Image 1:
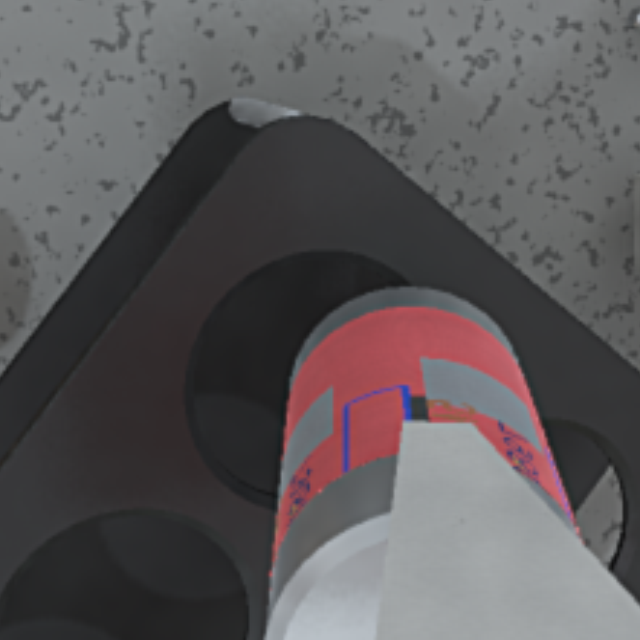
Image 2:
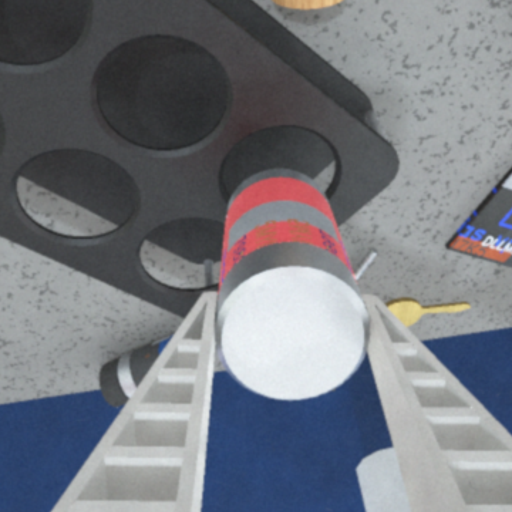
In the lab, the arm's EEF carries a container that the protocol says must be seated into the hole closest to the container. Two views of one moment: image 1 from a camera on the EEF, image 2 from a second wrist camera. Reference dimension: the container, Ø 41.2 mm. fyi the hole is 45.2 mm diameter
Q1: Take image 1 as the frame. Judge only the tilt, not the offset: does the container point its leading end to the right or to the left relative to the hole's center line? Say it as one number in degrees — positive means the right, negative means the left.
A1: 18.7

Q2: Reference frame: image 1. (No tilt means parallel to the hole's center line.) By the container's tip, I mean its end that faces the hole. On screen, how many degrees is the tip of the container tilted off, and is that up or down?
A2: 5.6°, up

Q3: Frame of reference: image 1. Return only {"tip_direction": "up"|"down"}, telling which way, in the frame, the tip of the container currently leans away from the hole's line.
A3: {"tip_direction": "up"}
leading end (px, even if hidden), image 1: [405, 393]
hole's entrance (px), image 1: [319, 384]
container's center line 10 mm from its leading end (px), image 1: [408, 416]
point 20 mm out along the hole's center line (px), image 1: [356, 418]
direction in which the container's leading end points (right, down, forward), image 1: [-0.01, -0.32, 0.95]
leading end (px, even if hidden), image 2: [278, 215]
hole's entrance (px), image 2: [280, 177]
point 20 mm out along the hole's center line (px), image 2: [287, 211]
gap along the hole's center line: 7.0 mm
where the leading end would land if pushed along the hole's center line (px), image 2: [275, 204]
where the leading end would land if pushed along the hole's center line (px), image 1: [391, 382]

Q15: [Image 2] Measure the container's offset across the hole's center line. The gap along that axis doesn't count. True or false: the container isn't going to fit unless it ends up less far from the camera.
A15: True

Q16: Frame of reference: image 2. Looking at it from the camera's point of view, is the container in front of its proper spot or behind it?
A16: behind
